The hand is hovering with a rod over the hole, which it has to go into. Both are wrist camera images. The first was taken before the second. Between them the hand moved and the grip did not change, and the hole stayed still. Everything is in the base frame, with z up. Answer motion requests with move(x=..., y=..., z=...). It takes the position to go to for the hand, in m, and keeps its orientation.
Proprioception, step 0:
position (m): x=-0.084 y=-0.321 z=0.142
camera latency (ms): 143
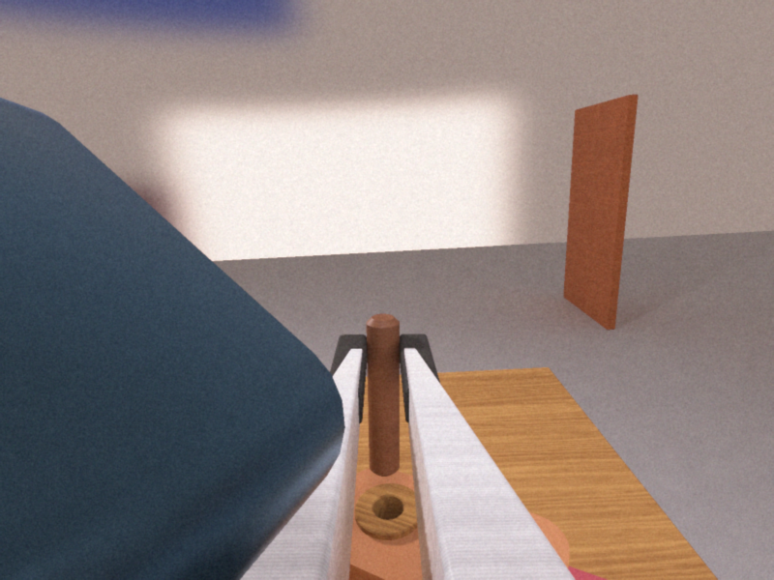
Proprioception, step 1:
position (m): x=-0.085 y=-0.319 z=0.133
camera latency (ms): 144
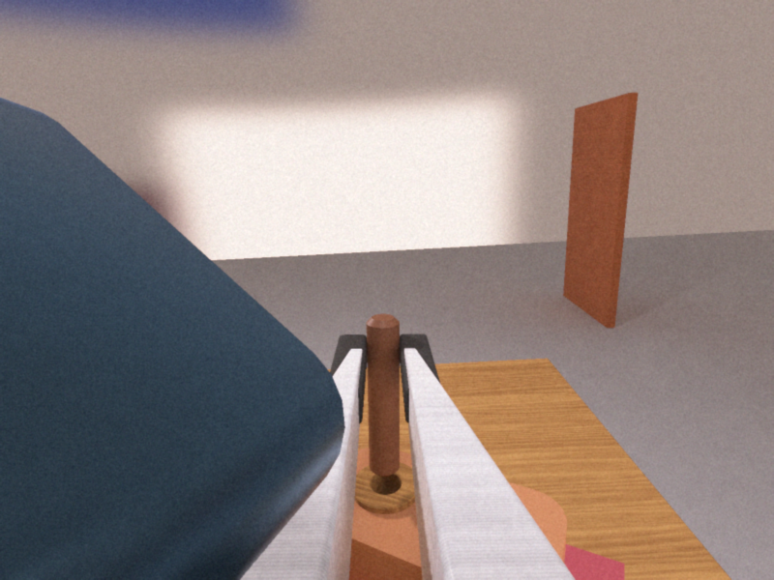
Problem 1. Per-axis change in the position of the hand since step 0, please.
x=-0.001 y=0.002 z=-0.009
